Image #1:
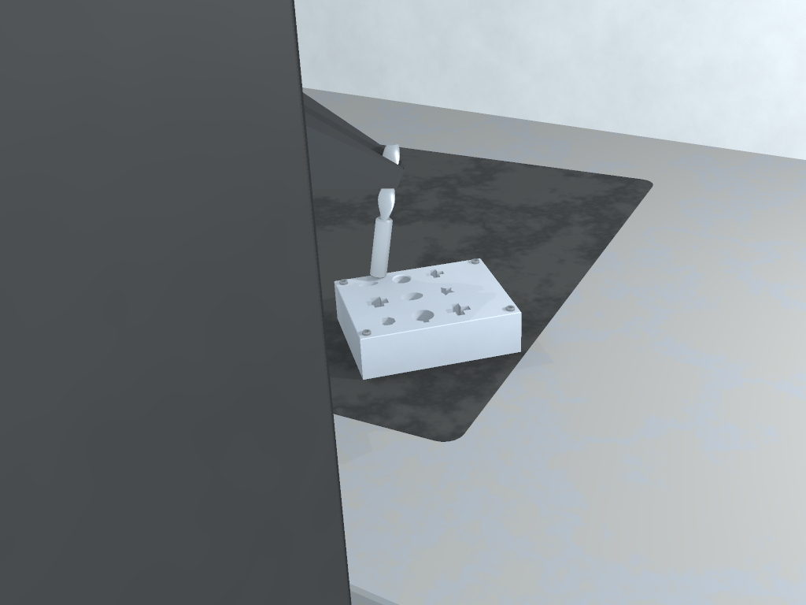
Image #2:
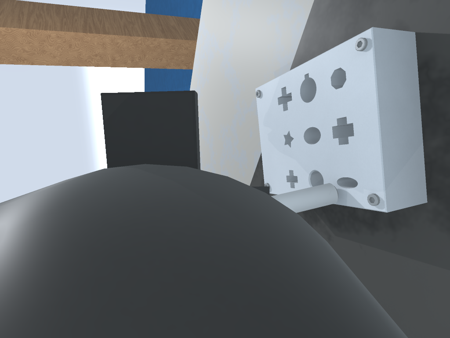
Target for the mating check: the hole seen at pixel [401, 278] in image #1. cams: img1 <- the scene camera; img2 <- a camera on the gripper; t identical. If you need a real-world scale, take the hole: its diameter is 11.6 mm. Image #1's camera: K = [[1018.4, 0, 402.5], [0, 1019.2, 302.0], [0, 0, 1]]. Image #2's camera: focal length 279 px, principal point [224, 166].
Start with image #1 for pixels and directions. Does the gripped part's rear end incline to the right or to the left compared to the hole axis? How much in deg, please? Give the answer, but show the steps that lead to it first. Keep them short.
Leading end at [378, 276]
50 mm back along its center line: [385, 205]
If it were straight, that would be at [373, 208]
The difference has a component of 12.1 px to the right
At about 1.51 px/mm, that's 12.1 / 1.51 = 8.0 mm
Its rear end leans asin(8.0 / 50) = 9° that way, so its leading end points to the left
Final answer: right, 9 degrees
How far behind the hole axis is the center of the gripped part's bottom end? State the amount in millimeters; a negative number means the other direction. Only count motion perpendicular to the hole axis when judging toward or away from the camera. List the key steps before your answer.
Image #1: leading end at [378, 276], hole at [401, 278]
Image #2: leading end at [333, 192], hole at [315, 180]
Let g be the gap along the axis, d the offset away from image #1's camera, and s the offset to the right in image #1
s ≈ -16.1 mm
In image #1 it looks 2.7 mm out along the axis: 0.89 g + 0.45 d + 0.01 s = 2.7
In image #2 it looks 8.0 mm across the axis (down is positive): 0.93 d - 0.36 s = 8.0
Solving: g = 2.0 mm, d = 2.4 mm
Final answer: 2.4
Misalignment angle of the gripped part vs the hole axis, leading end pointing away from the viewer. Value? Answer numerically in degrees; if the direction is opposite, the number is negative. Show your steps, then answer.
Leading end at [378, 276]
50 mm back along its center line: [385, 205]
If it were straight, that would be at [373, 208]
The difference has a component of 3.5 px away from the viewer
At about 0.59 px/mm, that's 3.5 / 0.59 = 5.9 mm
Its rear end leans asin(5.9 / 50) = 7° that way, so its leading end points toward the viewer
Final answer: -7
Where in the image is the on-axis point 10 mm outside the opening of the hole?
[401, 265]
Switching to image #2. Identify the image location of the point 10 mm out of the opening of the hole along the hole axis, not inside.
[302, 182]
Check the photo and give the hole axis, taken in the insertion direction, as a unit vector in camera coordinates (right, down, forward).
[0.92, -0.11, 0.39]
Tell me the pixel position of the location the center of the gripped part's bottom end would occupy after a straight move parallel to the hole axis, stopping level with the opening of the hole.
[335, 192]
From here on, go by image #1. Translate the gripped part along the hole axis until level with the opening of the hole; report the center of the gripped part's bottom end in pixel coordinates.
[378, 278]
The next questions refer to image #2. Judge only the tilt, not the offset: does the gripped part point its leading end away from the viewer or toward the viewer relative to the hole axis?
toward
